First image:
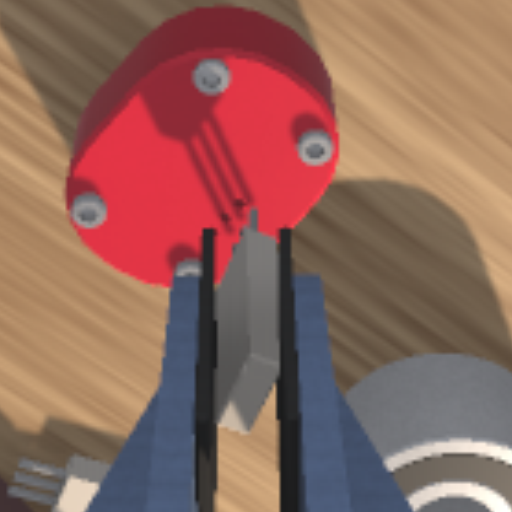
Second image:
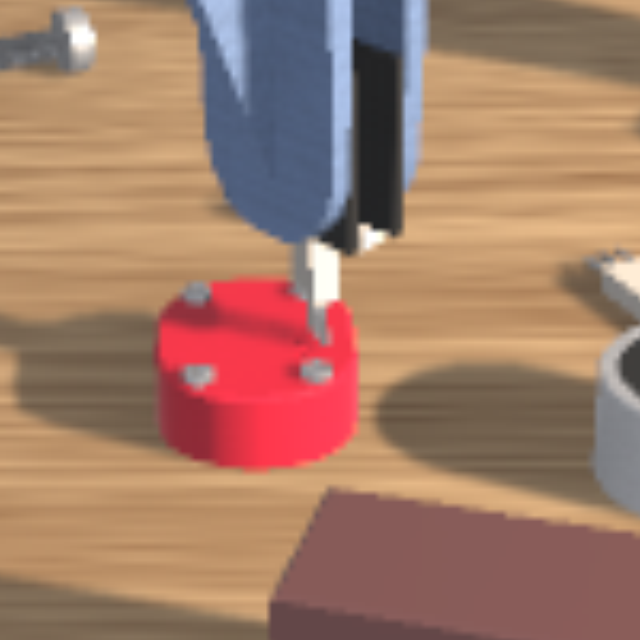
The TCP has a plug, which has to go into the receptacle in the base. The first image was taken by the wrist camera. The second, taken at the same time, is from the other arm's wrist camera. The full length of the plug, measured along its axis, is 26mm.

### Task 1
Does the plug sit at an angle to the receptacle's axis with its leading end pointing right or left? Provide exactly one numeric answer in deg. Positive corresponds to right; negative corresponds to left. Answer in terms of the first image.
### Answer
-0.7
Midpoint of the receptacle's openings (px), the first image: [225, 218]
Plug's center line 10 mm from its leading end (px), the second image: [314, 264]
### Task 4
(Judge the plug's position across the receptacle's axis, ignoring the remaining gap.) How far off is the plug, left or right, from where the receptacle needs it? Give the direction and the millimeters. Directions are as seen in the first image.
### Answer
2.2 mm right
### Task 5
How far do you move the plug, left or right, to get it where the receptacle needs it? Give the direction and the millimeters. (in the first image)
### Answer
2.2 mm left
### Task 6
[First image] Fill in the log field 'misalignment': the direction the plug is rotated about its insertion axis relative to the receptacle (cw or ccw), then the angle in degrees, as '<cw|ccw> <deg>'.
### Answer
ccw 15.6
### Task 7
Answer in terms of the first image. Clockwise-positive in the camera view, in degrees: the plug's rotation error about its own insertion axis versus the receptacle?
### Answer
-15.6°
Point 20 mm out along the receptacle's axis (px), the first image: [222, 348]
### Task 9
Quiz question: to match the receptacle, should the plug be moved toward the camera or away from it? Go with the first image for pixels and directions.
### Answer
Toward it
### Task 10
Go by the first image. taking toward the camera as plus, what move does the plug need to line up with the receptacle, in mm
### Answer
+1.0 mm
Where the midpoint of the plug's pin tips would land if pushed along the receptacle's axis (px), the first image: [244, 225]
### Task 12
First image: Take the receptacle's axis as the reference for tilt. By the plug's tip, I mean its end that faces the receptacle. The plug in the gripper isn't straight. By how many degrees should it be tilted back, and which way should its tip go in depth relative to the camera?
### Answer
4.0°, tip toward the camera
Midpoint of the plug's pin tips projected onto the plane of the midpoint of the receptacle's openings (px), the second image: [318, 340]
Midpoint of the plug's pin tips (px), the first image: [244, 228]
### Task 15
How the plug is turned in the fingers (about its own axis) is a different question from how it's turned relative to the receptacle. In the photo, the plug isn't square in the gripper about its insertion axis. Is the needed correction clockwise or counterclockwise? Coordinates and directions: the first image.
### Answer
Counterclockwise
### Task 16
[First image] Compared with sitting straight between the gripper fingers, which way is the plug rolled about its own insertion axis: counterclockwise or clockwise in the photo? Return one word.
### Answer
clockwise
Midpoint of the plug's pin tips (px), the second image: [318, 336]
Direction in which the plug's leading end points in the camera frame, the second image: [0.10, 0.91, 0.40]
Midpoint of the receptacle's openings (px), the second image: [299, 343]
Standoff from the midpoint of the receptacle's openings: 0.5 mm
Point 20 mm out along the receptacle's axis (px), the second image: [298, 201]
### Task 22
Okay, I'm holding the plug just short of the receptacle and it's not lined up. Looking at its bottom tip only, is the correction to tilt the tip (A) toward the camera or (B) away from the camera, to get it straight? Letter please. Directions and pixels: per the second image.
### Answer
B
